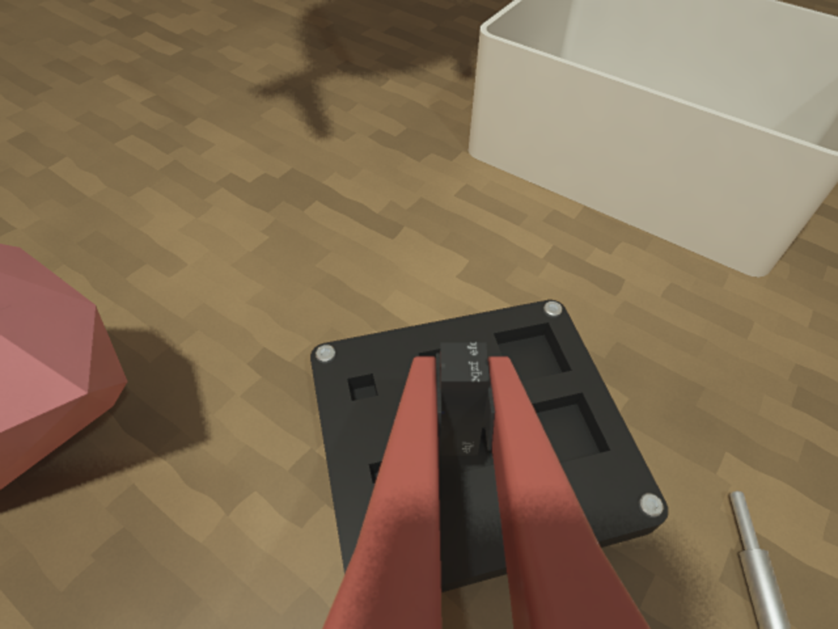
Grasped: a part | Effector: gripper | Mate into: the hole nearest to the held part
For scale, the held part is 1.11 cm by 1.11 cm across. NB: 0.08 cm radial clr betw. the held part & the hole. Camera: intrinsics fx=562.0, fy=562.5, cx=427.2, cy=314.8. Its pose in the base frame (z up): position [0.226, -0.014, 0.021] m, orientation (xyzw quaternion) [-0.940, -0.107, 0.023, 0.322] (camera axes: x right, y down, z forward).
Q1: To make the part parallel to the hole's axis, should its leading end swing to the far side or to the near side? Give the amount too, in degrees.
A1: Far side, 1°

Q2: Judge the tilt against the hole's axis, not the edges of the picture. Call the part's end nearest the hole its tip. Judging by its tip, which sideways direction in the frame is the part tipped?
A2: Right

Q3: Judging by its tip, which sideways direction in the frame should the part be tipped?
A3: Left

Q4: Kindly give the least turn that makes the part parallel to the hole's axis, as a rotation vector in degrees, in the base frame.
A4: [1, 2, 0]

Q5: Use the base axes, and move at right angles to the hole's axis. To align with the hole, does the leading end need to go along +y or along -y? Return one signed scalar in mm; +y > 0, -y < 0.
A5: +4.3

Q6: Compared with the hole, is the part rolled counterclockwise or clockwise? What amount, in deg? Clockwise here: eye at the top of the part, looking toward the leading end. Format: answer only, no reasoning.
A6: Clockwise, 15°

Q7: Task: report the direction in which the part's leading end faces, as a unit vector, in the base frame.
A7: [0.03, -0.02, -1.00]

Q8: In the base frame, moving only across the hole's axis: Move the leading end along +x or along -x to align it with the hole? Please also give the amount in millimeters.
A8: +x, 6.0 mm

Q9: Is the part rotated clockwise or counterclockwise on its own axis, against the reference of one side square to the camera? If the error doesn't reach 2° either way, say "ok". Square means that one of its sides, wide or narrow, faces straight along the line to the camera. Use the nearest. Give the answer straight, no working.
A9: Counterclockwise

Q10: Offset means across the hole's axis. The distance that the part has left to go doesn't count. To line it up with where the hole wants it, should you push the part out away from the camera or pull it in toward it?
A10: Push out

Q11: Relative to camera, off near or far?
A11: Near

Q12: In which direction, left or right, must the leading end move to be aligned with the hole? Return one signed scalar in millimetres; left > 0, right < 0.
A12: -6.1

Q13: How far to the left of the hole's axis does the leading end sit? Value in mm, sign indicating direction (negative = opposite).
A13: +6.1

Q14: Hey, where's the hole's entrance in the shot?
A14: (476, 448)

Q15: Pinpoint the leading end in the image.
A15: (457, 437)

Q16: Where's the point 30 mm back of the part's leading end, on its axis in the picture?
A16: (462, 381)

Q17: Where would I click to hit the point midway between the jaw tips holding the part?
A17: (460, 371)

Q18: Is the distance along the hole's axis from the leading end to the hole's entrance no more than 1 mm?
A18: No

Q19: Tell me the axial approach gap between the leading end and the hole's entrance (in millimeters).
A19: 14.1 mm

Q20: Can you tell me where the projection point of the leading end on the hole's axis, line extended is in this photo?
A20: (480, 428)

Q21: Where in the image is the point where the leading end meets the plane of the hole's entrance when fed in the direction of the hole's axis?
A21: (454, 457)
